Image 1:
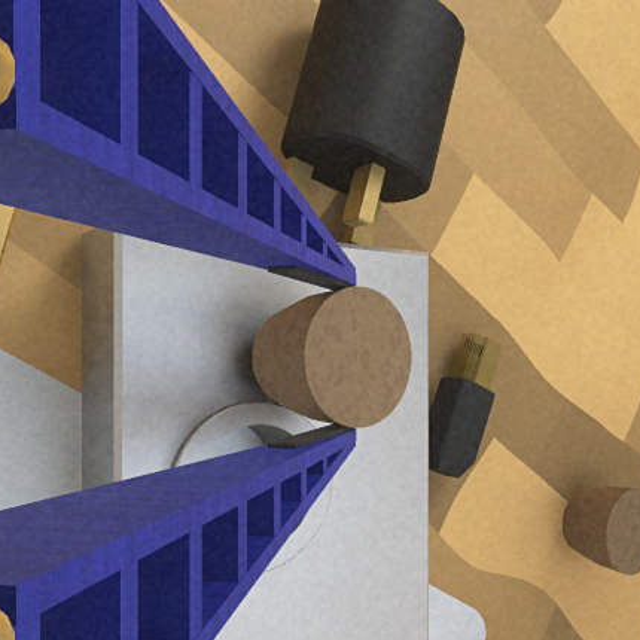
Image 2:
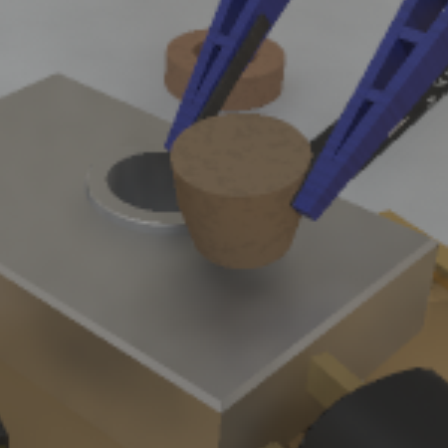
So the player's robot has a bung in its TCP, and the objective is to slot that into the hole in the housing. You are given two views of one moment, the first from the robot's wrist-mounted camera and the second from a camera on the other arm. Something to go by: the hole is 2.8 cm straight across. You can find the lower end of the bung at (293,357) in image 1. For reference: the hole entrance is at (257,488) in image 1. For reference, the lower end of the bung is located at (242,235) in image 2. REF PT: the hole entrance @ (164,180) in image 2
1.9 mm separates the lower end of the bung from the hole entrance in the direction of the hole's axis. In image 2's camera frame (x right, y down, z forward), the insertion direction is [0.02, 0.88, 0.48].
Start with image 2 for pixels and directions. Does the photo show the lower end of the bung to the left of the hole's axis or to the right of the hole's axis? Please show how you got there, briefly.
Leading end at (242,235), hole at (164,180)
Gap along the axis ≈ 1.9 mm
Pushed straight in, it lands at (241,242)
Its miss has a component of 81.3 px right
Scale that way ≈ 4.39 px/mm
Offset = 81.3 / 4.39 = 18.5 mm
Final answer: right
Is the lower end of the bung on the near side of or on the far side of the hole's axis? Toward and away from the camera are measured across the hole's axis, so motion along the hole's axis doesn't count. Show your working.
Image 2: leading end at (242,235), hole at (164,180)
Image 1: leading end at (293,357), hole at (257,488)
Let g be the gap along the axis, d the offset away from image 2's camera, and s the offset to the right in image 2
s ≈ 18.5 mm
In image 2 it looks -10.9 mm out along the axis: 0.85 g + 0.52 d - 0.02 s = -10.9
In image 1 it looks -29.6 mm across the axis (down is positive): 0.84 d - 0.54 s = -29.6
Solving: g = 1.9 mm, d = -23.3 mm
Final answer: near side
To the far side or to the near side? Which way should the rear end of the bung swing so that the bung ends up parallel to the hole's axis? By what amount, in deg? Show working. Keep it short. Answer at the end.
If it were straight, the bung would be seen about 56° from end-on
It's seen about 49° from end-on
Its rear end leans 56 - 49 = 7° to the near side, so its leading end points to the far side
Final answer: far side, 7 degrees
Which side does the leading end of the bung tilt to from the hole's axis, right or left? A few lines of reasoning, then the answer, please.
Leading end at (242,235)
20 mm back along its center line: (240,163)
If it were straight, that would be at (249,157)
The difference has a component of 9.3 px left
At about 4.83 px/mm, that's 9.3 / 4.83 = 1.9 mm
Its rear end leans asin(1.9 / 20) = 5° that way, so its leading end points right
Final answer: right
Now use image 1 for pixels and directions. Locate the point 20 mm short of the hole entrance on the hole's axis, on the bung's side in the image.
(301,500)
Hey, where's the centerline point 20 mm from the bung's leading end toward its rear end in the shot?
(352,357)
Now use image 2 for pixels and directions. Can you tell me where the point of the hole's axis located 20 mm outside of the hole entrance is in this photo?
(168,107)
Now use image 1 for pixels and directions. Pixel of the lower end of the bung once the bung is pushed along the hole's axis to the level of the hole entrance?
(289,357)
